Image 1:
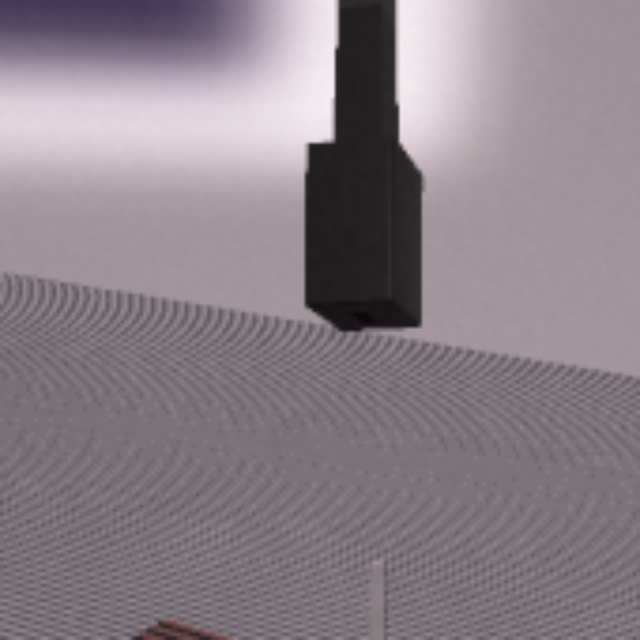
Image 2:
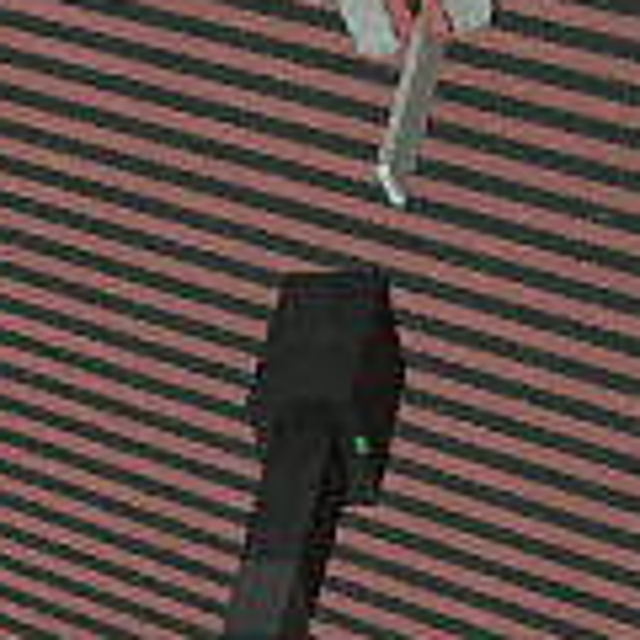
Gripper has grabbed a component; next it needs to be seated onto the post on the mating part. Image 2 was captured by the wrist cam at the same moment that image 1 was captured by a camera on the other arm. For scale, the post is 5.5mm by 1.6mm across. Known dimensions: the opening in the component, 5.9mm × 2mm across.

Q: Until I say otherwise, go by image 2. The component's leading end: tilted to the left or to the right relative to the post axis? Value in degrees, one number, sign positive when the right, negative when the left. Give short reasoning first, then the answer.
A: Leading end at (347, 324)
30 mm back along its center line: (287, 547)
If it were straight, that would be at (287, 545)
The difference has a component of 0.7 px to the right
At about 11.29 px/mm, that's 0.7 / 11.29 = 0.1 mm
Its rear end leans asin(0.1 / 30) = 0° that way
Final answer: 0
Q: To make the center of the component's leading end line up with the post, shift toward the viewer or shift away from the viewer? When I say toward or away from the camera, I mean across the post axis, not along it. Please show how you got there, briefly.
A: Image 2: leading end at (347, 324), post at (390, 188)
Image 1: leading end at (364, 317), post at (378, 561)
Let g be the gap along the axis, d the offset away from image 2's camera, and s the offset to the right in image 2
s ≈ -0.7 mm
In image 2 it looks 14.3 mm out along the axis: 0.62 g + 0.79 d = 14.3
In image 1 it looks 28.3 mm out along the axis: 1.0 g - 0.01 d - 0.01 s = 28.3
Solving: g = 28.3 mm, d = -4.1 mm
Final answer: Away
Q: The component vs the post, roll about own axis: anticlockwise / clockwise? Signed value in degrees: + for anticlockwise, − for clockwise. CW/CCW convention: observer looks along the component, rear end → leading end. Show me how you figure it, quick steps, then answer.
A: Across its leading end, its midline runs from (297, 324) to (397, 323)
Matched to the post, that would run from (300, 333) to (394, 314)
So it's rolled about 13° clockwise
Final answer: -13
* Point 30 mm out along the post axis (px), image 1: (380, 309)
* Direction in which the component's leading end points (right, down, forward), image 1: [-0.01, 1.00, -0.02]
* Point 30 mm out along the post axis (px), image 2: (343, 365)
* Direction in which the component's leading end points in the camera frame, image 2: [0.21, -0.64, 0.74]
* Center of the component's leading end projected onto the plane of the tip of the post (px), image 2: (391, 160)
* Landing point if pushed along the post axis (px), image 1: (363, 560)
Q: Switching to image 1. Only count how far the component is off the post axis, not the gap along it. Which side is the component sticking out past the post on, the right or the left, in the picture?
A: left
